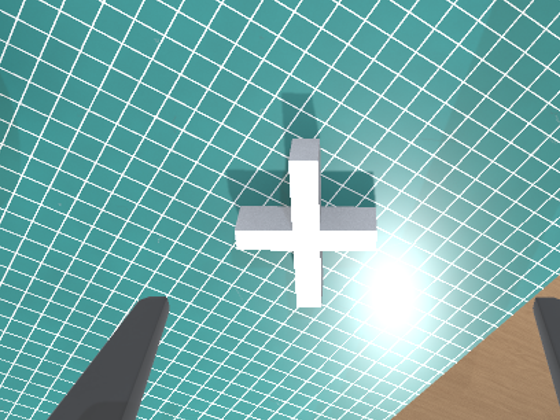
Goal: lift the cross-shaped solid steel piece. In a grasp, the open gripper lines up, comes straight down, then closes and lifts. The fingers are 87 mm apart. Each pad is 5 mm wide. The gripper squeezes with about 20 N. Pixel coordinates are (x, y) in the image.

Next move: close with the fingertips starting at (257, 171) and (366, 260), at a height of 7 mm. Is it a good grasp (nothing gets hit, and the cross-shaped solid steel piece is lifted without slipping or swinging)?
Yes
